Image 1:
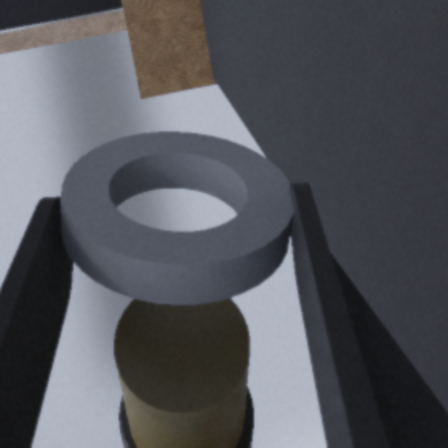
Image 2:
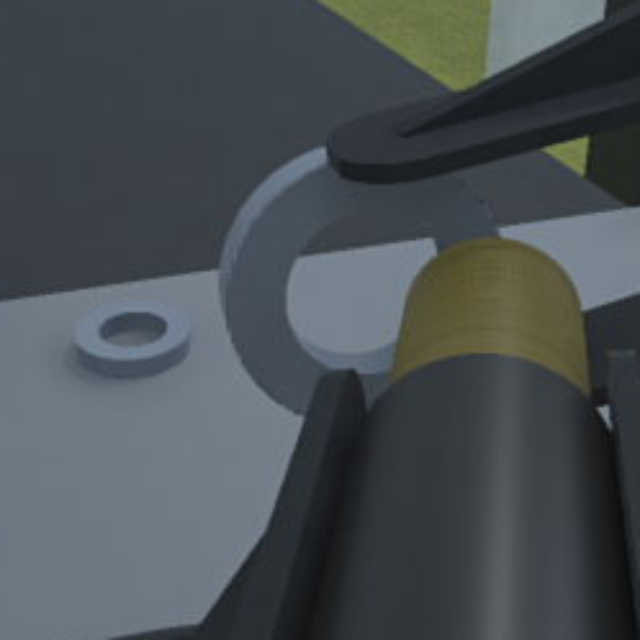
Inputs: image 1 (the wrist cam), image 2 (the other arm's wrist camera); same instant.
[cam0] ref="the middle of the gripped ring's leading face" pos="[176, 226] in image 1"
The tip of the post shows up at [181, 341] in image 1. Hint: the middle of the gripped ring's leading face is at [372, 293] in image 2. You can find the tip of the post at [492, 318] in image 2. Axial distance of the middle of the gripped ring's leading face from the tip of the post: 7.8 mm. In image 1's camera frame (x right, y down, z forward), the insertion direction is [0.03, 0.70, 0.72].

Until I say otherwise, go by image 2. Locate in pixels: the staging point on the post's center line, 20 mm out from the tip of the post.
[496, 246]
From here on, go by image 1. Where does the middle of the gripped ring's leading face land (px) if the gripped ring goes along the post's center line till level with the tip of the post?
[177, 252]
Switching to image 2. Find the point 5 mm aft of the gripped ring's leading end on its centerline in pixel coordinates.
[362, 280]
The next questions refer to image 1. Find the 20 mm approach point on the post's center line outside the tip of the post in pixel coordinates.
[177, 273]
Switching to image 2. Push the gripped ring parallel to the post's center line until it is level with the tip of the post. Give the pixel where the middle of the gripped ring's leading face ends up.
[364, 323]
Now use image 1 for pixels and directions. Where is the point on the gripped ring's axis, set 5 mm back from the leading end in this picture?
[177, 199]
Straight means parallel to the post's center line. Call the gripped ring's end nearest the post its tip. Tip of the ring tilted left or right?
Left
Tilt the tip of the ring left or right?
Right
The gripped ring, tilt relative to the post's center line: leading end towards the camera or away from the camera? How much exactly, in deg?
towards, 21°
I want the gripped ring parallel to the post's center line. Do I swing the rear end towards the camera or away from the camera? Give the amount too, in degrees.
towards, 21°
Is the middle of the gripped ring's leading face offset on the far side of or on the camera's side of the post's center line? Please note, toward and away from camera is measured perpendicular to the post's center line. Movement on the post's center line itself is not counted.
far side
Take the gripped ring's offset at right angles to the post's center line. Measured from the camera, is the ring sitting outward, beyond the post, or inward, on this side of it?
Outward
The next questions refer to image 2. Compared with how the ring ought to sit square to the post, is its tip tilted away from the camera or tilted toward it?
Toward it
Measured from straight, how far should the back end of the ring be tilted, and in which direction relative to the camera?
10°, toward the camera
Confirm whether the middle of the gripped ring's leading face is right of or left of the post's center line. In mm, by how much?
left, 14.2 mm
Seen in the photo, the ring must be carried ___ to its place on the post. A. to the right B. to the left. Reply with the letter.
A
